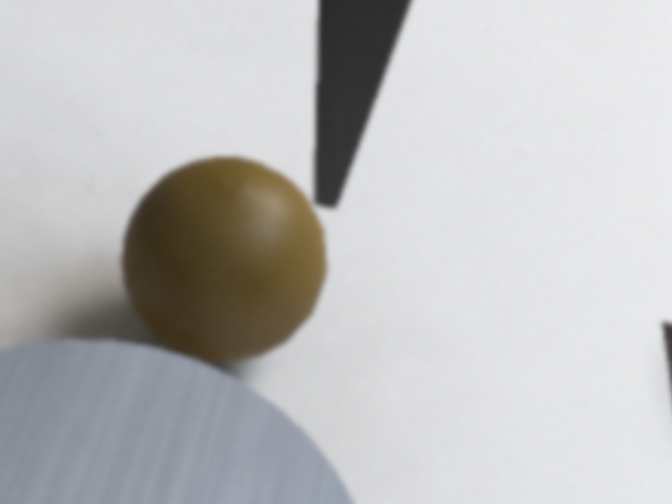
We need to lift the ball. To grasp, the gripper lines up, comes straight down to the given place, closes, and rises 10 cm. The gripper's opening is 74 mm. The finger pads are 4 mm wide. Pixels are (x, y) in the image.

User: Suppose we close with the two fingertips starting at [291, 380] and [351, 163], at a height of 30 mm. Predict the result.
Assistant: A finger catches its edge, and pushes it aside.
